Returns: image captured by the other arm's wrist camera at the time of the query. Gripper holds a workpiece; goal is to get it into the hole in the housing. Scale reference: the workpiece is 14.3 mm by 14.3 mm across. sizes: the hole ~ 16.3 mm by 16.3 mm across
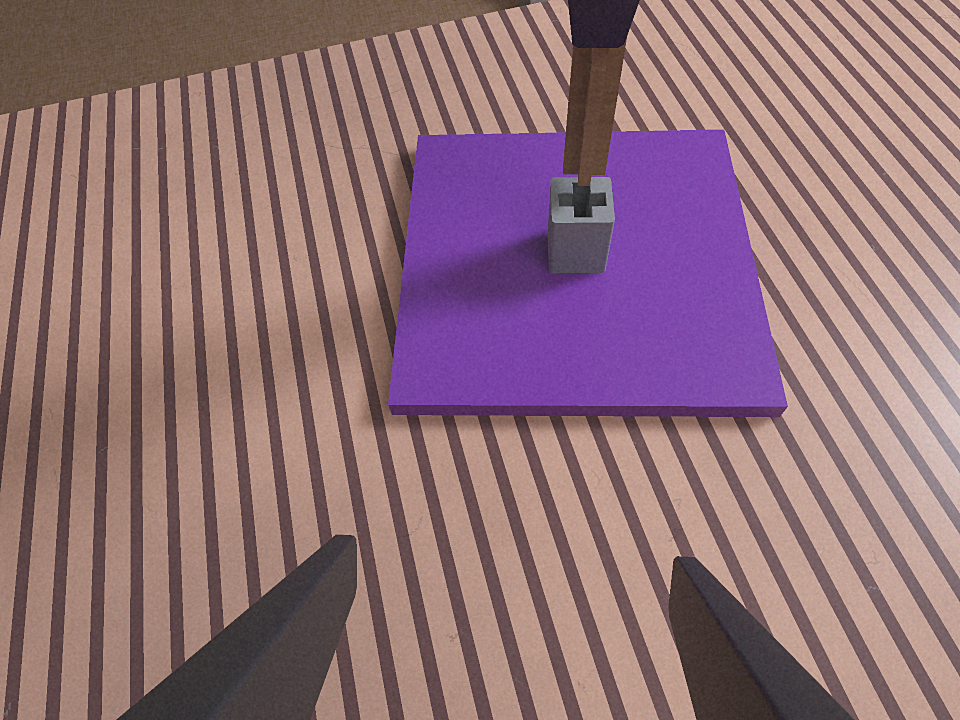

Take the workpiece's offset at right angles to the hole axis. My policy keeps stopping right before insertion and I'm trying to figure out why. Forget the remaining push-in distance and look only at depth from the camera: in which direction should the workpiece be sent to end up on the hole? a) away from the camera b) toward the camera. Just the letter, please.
b
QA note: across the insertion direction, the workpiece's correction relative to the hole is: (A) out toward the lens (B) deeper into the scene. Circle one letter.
A
